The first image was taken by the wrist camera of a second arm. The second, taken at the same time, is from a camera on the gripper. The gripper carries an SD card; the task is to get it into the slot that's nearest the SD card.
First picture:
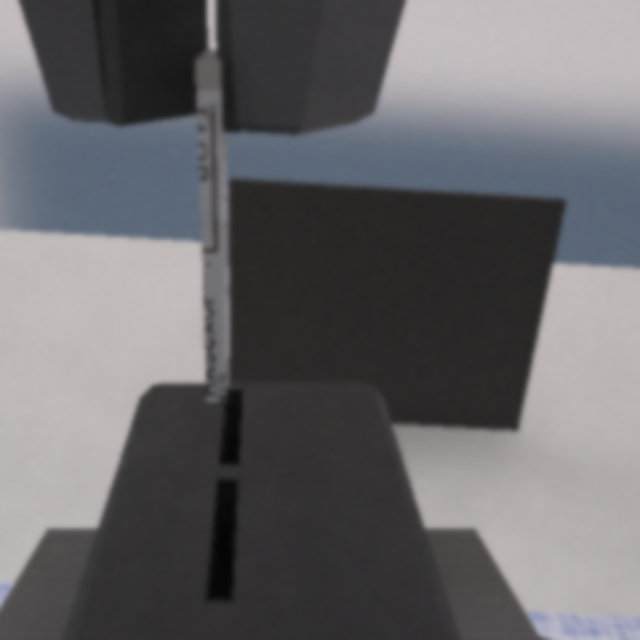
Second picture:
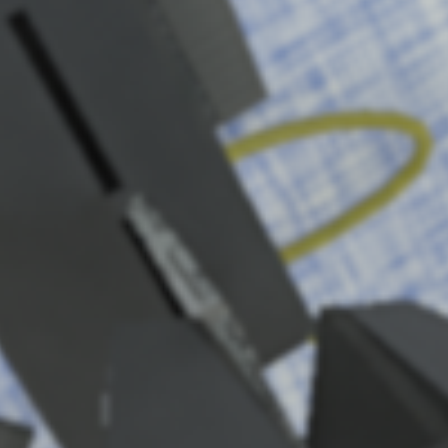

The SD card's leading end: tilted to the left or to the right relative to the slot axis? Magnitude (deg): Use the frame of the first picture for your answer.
0°
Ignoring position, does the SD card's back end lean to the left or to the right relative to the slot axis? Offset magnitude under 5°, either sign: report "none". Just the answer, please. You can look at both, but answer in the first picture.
none
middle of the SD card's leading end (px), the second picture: (184,285)
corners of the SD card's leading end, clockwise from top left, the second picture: (125,204), (142,193), (239,360), (222,370)
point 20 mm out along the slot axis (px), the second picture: (222,369)
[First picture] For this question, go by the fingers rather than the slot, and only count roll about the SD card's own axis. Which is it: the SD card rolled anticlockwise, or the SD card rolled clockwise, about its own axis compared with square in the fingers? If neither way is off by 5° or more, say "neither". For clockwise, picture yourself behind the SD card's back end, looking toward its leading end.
anticlockwise
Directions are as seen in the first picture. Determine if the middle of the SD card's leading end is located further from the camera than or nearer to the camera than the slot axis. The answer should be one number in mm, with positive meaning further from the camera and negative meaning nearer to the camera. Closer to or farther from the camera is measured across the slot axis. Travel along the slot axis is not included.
-5.7
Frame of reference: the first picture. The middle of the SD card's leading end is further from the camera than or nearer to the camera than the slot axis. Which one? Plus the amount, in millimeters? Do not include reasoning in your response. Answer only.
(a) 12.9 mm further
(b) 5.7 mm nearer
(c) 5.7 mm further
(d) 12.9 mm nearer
b
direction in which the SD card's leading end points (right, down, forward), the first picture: [0.00, 0.88, 0.47]
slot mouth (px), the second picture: (174,297)
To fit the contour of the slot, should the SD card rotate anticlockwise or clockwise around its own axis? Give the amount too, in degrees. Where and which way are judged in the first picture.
clockwise, 1°
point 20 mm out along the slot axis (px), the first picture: (229,262)
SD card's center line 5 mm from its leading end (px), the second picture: (196,302)
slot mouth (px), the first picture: (232,424)
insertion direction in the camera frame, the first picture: [0.00, 0.88, 0.47]
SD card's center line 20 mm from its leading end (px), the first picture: (215,181)
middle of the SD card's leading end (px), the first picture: (219,365)
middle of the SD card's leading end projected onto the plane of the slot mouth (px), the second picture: (162,253)
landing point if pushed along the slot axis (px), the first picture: (220,442)
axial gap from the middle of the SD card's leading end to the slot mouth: 9.7 mm
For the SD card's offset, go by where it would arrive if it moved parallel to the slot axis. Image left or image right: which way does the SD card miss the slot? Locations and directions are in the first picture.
Image left
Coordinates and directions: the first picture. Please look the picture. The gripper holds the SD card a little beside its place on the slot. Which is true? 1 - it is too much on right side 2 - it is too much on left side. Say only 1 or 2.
2
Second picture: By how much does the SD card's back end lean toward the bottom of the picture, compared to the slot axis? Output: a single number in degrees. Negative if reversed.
0
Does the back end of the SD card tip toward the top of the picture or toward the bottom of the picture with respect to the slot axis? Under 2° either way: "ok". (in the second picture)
ok
